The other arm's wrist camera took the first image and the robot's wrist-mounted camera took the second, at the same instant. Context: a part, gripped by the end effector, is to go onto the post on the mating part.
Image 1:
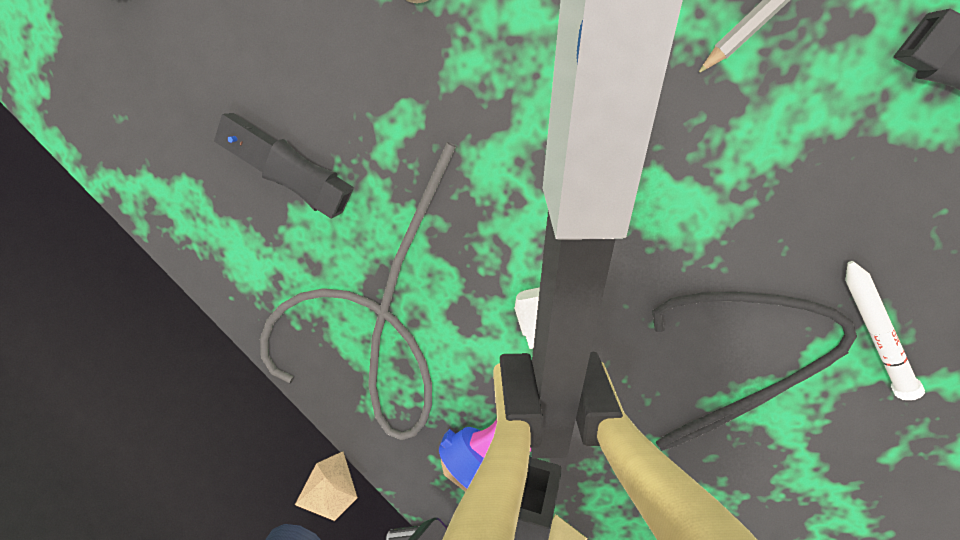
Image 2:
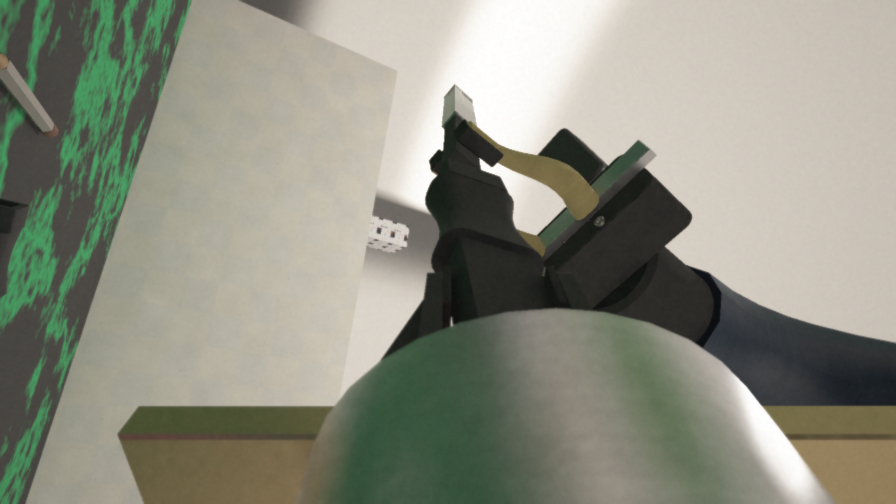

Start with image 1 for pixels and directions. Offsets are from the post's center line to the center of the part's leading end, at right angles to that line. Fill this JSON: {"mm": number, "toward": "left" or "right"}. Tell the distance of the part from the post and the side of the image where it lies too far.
{"mm": 2.0, "toward": "left"}
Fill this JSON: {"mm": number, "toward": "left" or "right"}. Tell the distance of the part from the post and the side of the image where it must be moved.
{"mm": 2.0, "toward": "right"}
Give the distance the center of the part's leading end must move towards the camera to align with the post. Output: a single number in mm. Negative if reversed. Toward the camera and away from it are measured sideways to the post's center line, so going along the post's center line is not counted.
0.1
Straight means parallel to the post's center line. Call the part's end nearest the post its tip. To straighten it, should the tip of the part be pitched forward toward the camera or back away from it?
The tip should be pitched forward toward the camera.
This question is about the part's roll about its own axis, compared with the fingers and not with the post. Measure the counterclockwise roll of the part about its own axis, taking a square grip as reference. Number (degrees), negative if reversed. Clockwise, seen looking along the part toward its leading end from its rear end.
-21
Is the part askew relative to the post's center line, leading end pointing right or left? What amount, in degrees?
0 degrees
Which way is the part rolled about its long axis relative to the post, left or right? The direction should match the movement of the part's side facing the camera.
left
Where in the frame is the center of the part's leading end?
(530, 487)
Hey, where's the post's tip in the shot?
(545, 433)
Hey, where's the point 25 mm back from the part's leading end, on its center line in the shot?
(523, 532)
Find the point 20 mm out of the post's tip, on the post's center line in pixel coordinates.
(539, 473)
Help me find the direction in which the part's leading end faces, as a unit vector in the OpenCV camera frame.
[0.03, -0.83, -0.56]
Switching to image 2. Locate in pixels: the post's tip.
(461, 167)
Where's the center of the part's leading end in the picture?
(465, 188)
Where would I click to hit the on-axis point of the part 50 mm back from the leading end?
(487, 262)
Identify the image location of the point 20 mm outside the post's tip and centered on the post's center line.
(462, 184)
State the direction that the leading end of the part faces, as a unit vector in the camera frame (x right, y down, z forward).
[-0.08, -0.48, 0.87]
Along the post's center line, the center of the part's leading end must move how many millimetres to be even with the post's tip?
28.8 mm
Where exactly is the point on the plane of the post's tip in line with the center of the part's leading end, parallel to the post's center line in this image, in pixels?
(463, 163)
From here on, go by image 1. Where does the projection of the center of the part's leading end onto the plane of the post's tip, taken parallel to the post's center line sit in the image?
(538, 431)
